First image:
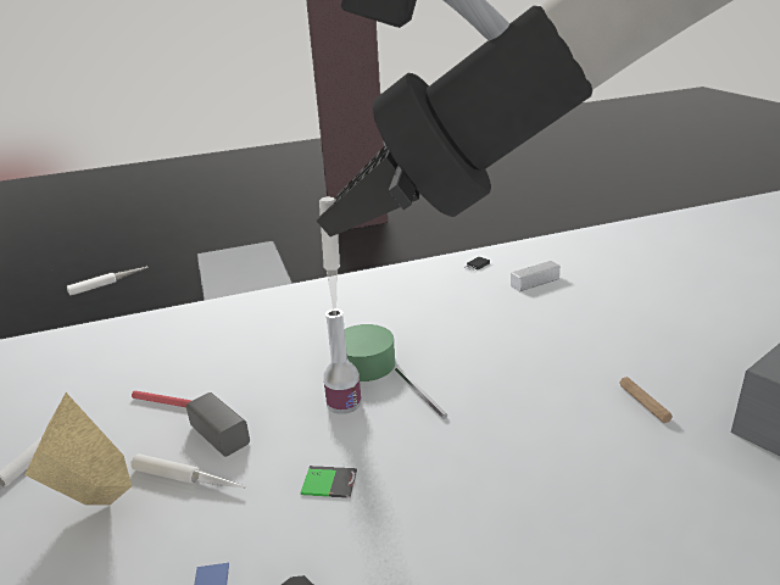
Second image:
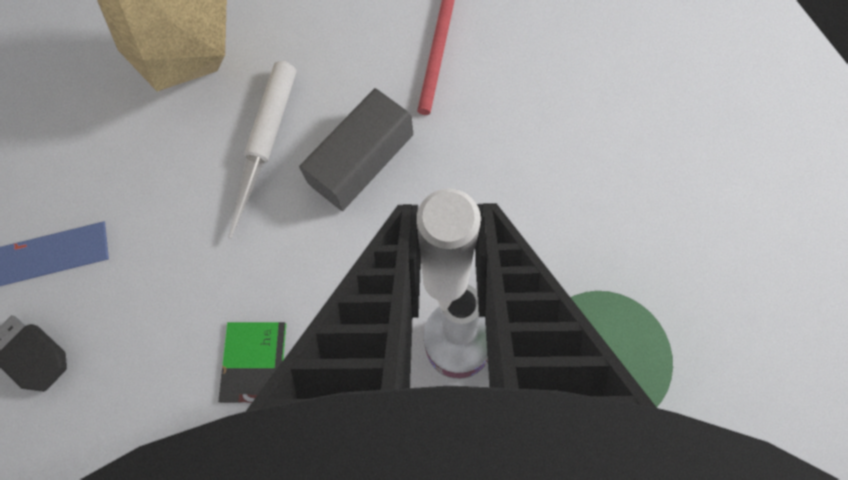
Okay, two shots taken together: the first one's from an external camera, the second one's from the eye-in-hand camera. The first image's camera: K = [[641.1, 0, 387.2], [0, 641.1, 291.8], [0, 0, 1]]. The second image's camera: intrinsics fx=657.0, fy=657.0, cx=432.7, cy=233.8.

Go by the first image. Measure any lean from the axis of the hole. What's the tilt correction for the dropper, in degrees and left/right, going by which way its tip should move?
2° right

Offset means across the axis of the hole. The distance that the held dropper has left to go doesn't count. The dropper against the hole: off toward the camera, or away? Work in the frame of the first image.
toward the camera

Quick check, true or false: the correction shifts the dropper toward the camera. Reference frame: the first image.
False
